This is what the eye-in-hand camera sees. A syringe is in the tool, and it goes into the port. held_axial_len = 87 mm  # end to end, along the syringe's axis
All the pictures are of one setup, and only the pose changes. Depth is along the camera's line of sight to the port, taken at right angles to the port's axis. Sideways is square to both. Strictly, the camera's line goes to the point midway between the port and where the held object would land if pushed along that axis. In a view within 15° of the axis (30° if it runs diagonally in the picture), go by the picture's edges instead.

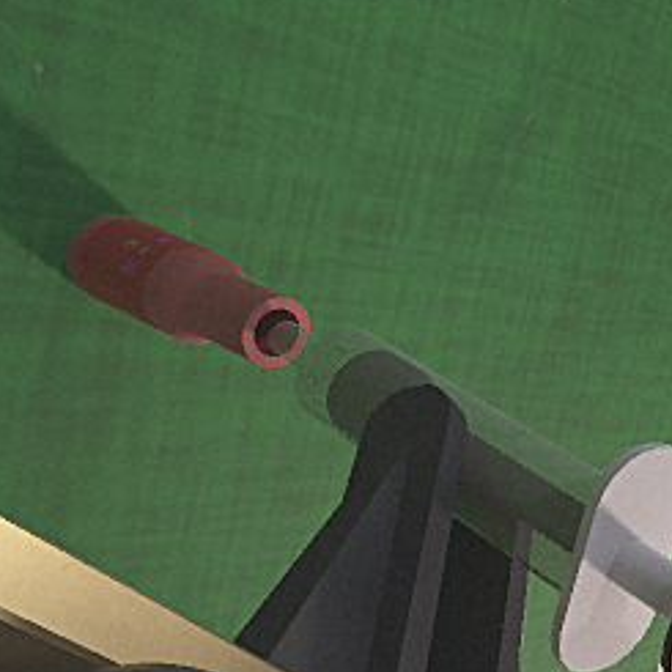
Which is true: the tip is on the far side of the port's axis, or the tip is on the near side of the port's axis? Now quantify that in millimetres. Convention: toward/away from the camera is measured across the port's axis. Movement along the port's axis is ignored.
0.2 mm to the near side

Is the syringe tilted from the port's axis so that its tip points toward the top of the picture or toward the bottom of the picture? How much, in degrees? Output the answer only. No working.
5° up

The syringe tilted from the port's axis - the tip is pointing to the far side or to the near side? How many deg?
2° to the far side

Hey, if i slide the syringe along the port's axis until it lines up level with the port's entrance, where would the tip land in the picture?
(276, 332)

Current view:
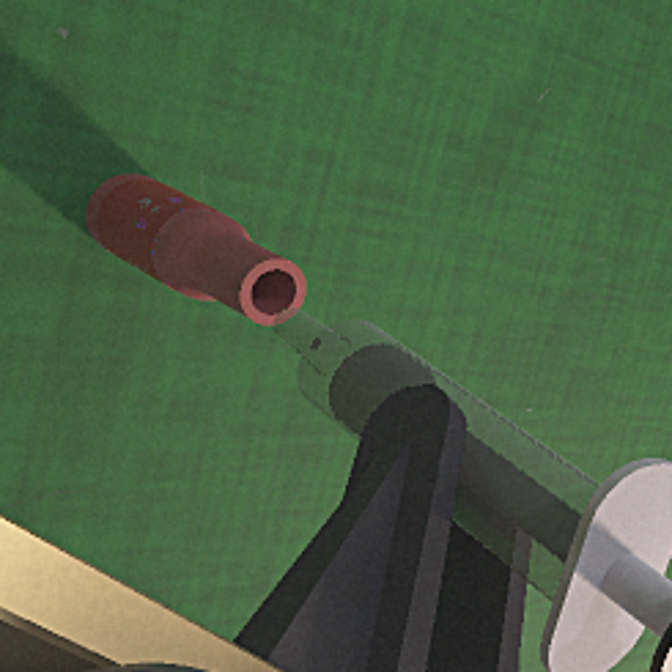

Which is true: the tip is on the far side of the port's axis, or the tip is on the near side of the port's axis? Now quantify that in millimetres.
3.4 mm to the near side

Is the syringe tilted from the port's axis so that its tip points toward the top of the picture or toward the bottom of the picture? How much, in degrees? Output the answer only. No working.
5° up

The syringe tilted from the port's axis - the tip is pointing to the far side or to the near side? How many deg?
0°

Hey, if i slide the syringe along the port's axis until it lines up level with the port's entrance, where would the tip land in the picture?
(245, 298)
